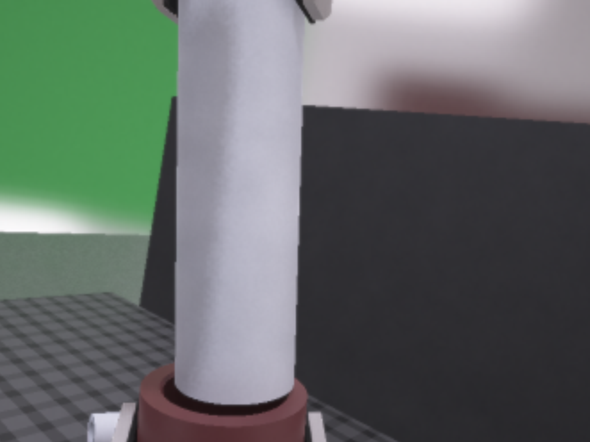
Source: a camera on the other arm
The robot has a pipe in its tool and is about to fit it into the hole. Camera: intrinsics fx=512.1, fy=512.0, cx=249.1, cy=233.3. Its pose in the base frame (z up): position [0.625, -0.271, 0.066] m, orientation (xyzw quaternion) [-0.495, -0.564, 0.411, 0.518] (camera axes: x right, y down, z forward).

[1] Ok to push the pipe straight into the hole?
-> No. Tilt the pipe's tail end 3 deg right, pivoting on its tip. Move the pipe 3 mm left and 2 mm toward the camera. Then slide it straight in.
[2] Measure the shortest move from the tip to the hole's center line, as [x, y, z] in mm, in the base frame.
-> [2.2, -2.5, -0.2]
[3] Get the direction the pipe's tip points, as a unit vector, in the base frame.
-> [0.05, 0.15, -0.99]
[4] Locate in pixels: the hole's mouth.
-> (224, 386)
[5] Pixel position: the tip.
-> (234, 380)
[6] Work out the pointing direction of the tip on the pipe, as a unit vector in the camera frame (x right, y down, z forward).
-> [-0.02, 1.00, 0.09]
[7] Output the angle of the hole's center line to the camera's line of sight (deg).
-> 68 deg
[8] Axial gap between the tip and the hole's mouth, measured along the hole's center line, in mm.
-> 1 mm
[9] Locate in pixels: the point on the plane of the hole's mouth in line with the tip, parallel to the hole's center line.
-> (234, 384)
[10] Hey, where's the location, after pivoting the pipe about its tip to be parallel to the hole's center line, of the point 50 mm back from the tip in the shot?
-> (247, 188)
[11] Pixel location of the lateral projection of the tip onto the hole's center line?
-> (224, 382)
